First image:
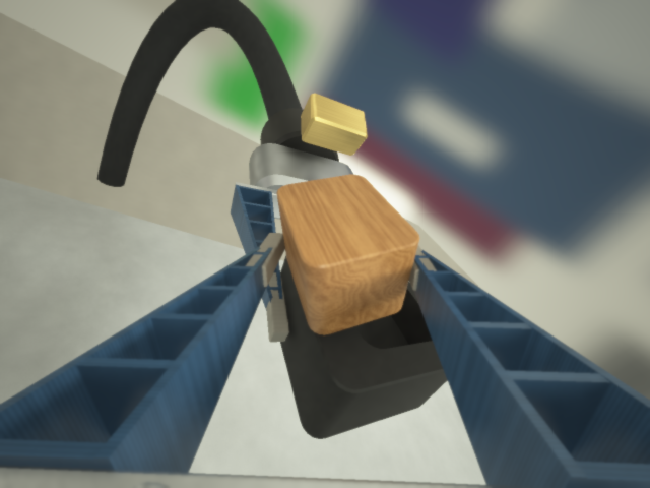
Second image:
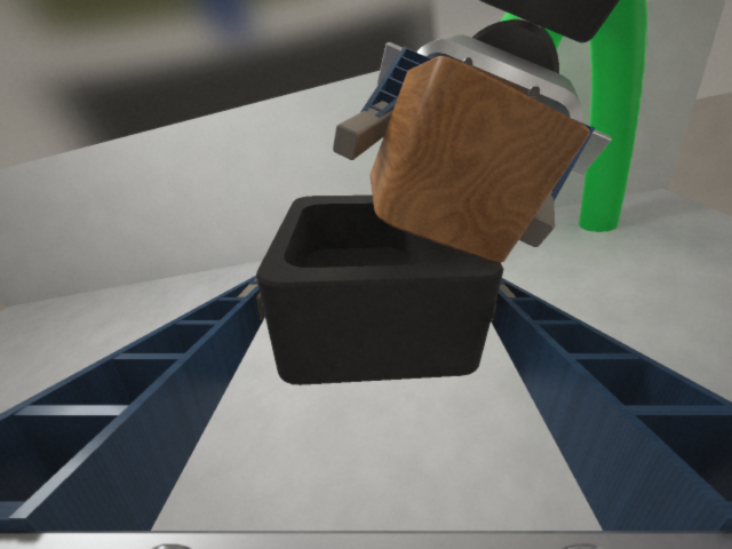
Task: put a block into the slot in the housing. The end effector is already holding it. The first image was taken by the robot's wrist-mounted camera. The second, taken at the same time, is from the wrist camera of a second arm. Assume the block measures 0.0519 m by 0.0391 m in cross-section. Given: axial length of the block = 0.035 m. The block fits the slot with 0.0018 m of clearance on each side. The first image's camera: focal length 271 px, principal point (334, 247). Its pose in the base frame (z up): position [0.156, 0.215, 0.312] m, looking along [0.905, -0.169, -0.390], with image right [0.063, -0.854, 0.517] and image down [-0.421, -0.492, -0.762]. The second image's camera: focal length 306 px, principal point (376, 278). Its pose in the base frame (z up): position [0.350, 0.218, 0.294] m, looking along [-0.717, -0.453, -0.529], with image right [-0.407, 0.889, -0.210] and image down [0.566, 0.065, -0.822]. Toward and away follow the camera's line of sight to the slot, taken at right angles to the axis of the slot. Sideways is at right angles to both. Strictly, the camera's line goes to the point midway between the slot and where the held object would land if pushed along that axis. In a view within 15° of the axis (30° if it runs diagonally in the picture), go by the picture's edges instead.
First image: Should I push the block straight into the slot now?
Not yet. Tilt the block's tail end 15 degrees right and 14 degrees away from the camera, pivoting on its leading end. Shift the block 20 mm right and 12 mm away from the camera. Then push it straight in.

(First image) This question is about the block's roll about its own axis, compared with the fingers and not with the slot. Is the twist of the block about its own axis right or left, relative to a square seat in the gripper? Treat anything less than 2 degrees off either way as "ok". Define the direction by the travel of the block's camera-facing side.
Right
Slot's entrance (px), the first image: (378, 294)
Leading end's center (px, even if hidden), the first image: (339, 276)
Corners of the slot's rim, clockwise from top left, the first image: (321, 256), (385, 258), (444, 338), (368, 351)
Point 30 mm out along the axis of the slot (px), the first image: (408, 246)
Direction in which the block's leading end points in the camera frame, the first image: [0.00, 0.76, 0.65]
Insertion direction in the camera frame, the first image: [-0.34, 0.78, 0.52]
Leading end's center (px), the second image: (427, 212)
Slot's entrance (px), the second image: (357, 227)
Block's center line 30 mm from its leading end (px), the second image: (474, 115)
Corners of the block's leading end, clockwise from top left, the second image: (370, 173), (456, 207), (508, 267), (377, 221)
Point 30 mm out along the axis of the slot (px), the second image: (354, 132)
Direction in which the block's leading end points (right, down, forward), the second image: [-0.36, 0.81, 0.47]
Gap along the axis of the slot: 7 mm
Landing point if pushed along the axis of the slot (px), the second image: (425, 232)
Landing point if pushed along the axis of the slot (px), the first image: (333, 287)

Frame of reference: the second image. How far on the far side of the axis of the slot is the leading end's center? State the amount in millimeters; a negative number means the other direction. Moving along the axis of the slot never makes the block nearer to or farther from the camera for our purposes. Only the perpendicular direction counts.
-2

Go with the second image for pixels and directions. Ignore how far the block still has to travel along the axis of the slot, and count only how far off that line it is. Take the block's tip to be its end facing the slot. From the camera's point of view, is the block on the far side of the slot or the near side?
The near side
